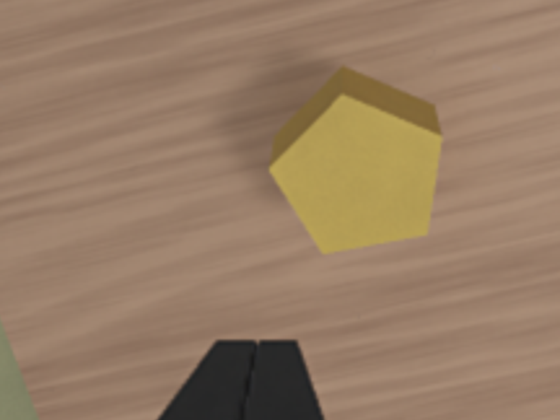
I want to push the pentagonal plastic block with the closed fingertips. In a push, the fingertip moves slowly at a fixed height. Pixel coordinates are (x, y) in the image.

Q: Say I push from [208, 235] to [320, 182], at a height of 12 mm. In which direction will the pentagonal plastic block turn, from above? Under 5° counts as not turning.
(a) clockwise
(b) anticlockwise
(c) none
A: c
